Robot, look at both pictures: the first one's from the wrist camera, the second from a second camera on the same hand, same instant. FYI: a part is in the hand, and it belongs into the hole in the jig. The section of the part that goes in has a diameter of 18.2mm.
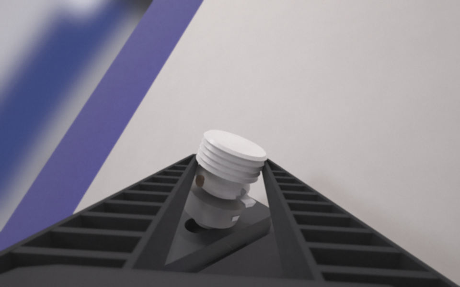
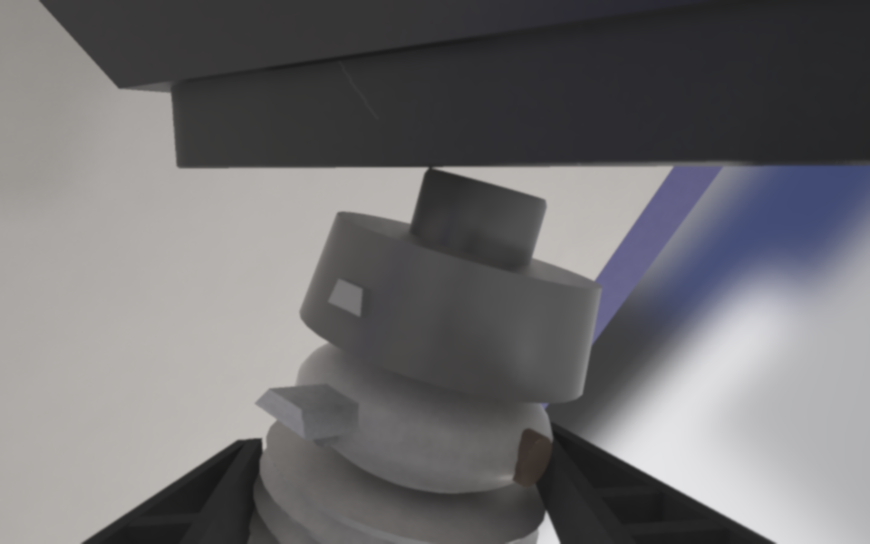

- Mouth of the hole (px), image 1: [198, 224]
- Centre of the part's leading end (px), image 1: [206, 220]
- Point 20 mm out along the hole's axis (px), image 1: [200, 198]
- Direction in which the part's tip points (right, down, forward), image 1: [-0.35, 0.90, 0.26]
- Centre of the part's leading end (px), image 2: [487, 183]
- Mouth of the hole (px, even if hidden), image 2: [522, 165]
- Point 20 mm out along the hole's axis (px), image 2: [521, 304]
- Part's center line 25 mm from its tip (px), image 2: [440, 348]
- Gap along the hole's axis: 2.6 mm
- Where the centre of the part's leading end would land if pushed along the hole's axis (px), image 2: [487, 165]
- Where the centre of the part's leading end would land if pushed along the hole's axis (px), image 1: [205, 223]
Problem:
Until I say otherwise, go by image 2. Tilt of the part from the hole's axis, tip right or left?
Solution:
Right
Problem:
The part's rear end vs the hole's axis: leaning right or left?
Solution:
Left
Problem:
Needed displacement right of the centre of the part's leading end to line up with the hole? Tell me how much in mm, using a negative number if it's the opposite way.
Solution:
4.9
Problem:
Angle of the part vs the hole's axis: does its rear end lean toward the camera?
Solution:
Yes
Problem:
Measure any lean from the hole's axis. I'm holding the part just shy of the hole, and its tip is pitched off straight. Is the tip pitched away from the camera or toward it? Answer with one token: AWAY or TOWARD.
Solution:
AWAY
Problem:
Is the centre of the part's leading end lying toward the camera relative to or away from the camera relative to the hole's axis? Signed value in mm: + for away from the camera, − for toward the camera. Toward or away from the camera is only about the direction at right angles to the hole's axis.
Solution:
0.9
